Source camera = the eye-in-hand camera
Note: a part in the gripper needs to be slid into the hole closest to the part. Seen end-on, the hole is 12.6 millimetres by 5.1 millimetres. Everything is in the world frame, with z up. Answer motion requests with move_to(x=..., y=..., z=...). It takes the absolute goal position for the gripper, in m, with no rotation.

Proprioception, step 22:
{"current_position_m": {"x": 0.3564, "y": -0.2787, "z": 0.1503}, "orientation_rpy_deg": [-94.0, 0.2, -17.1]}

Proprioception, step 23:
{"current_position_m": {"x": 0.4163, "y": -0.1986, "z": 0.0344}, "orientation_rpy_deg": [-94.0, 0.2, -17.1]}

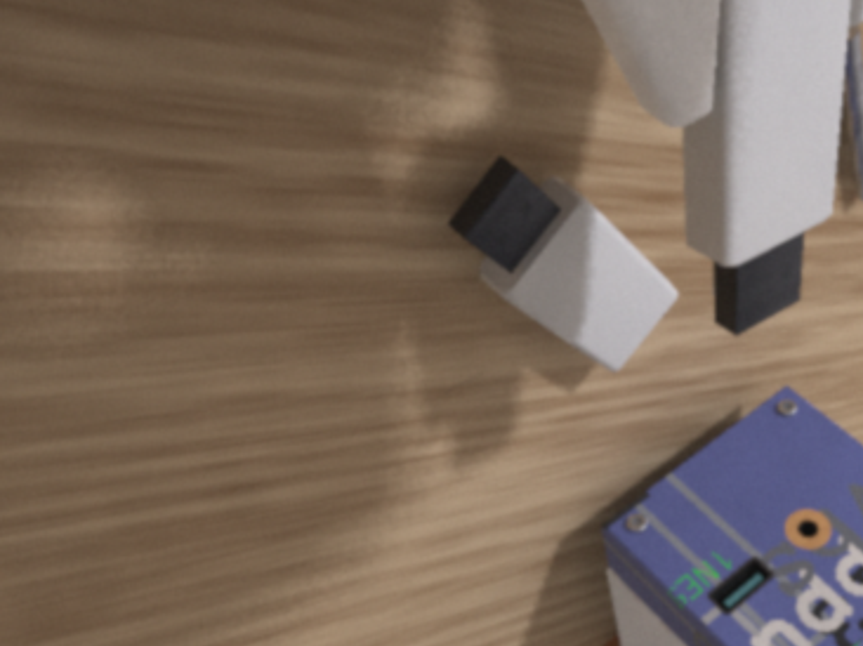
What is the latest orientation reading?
[-94.0, 0.2, -17.1]
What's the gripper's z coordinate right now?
0.0344
